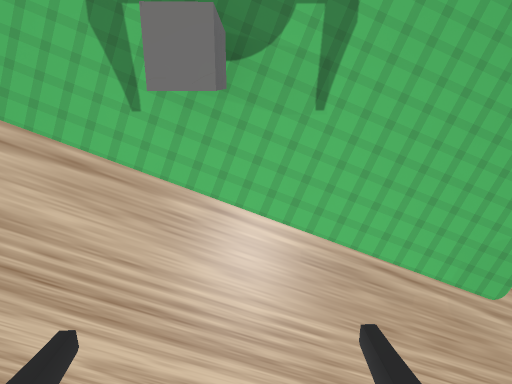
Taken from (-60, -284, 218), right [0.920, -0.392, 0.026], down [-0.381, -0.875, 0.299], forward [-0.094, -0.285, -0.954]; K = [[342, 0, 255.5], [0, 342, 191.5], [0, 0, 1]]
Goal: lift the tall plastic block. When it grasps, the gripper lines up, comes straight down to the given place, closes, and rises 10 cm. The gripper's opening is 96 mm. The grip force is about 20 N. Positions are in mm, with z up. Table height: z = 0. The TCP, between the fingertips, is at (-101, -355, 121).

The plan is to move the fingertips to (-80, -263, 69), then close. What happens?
It's held firmly, and lifts cleanly.

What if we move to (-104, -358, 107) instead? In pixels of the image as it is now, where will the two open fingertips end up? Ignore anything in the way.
(91, 319) and (342, 314)

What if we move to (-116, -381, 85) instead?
(115, 337) and (322, 332)

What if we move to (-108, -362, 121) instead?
(69, 359) and (346, 353)
